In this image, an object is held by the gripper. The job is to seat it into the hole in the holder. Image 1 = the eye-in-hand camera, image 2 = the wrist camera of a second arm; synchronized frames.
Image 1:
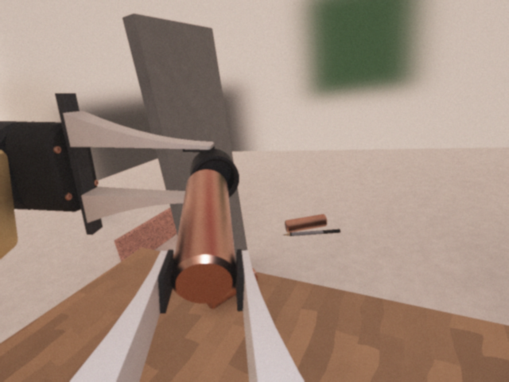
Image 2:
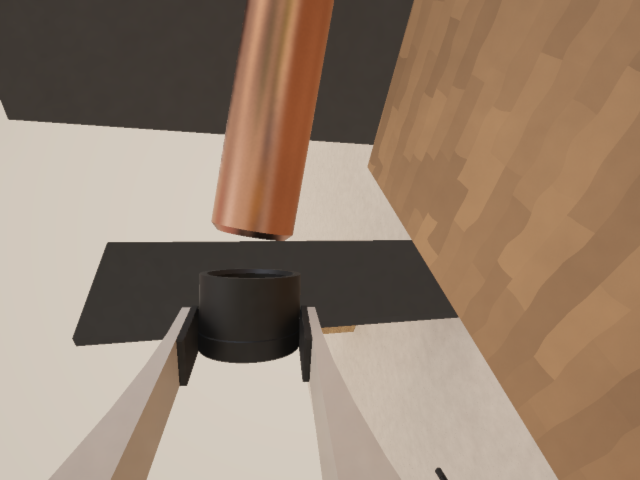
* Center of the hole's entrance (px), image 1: x=215, y=179
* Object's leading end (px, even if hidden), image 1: x=207, y=186
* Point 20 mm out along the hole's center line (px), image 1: x=218, y=189
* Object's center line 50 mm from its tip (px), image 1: x=205, y=236
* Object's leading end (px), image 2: x=251, y=234
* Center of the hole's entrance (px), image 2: x=251, y=272
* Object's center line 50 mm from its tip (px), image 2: x=279, y=70
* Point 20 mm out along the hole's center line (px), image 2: x=252, y=211
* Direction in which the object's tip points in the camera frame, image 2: [-0.18, 0.98, 0.07]
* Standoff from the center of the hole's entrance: 13 mm
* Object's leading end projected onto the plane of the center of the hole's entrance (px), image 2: x=251, y=275
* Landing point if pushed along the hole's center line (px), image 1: x=205, y=180
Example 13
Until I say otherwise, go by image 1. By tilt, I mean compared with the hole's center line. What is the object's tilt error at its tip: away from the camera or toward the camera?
The tip is off by 7° toward the camera.
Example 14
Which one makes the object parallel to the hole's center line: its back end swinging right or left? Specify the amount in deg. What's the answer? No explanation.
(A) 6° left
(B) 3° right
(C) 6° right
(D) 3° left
C
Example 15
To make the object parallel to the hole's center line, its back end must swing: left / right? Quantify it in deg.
Right, 6°
